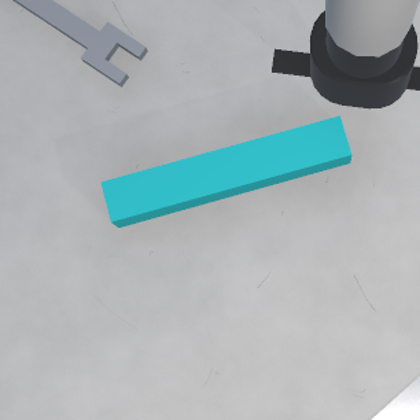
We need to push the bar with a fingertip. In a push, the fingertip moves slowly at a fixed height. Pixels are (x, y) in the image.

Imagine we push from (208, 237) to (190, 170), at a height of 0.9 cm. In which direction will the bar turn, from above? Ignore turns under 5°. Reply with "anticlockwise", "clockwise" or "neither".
clockwise
